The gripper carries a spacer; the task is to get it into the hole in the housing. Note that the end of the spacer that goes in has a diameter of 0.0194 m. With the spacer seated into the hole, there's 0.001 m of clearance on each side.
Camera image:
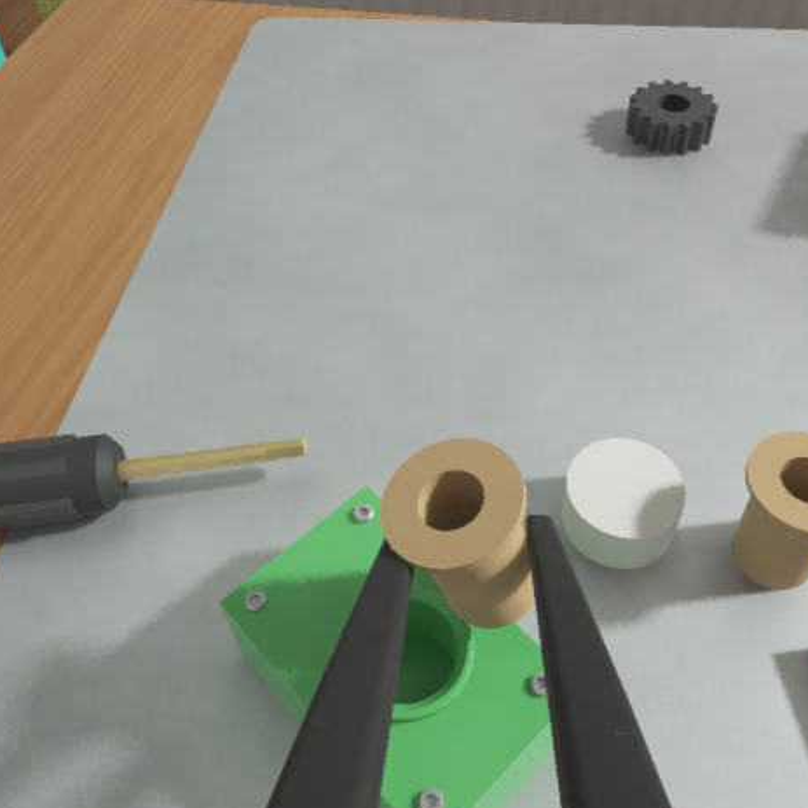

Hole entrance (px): [402, 645]
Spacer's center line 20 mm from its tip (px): [467, 532]
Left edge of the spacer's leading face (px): [446, 589]
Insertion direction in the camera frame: [0.02, 0.69, 0.73]
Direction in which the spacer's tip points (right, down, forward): [0.28, 0.66, 0.70]
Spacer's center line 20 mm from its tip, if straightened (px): [495, 530]
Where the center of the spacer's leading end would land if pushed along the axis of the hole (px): [492, 594]
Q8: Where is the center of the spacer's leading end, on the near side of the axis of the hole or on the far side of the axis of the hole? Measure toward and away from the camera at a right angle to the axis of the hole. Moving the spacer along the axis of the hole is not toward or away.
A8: Far side
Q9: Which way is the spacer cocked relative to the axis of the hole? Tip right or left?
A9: Right
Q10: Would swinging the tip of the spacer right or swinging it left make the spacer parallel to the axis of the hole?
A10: Left
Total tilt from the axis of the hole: 15°
